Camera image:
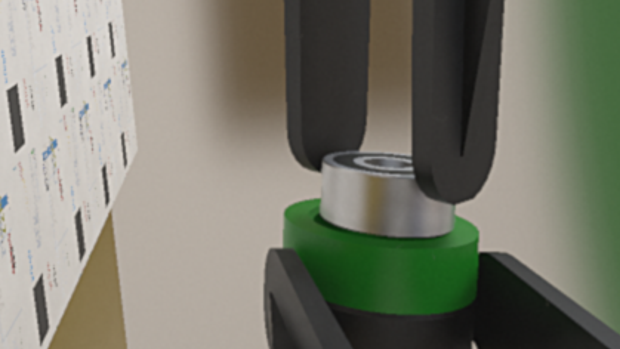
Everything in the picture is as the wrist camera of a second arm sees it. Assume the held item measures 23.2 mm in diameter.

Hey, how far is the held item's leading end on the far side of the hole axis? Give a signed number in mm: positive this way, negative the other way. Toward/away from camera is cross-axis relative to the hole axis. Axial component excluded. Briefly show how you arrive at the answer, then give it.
Leading end at (385, 217), hole at (377, 219)
Gap along the axis ≈ 1.6 mm
Pushed straight in, it lands at (385, 226)
Its miss has a component of 5.5 px towards the camera
Scale that way ≈ 1.41 px/mm
Offset = 5.5 / 1.41 = 3.9 mm
Final answer: -3.9
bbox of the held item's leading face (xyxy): [320, 201, 454, 236]
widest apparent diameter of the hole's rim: 133 px
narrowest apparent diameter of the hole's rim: 33 px
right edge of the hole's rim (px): (445, 227)
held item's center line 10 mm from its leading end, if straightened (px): (388, 163)
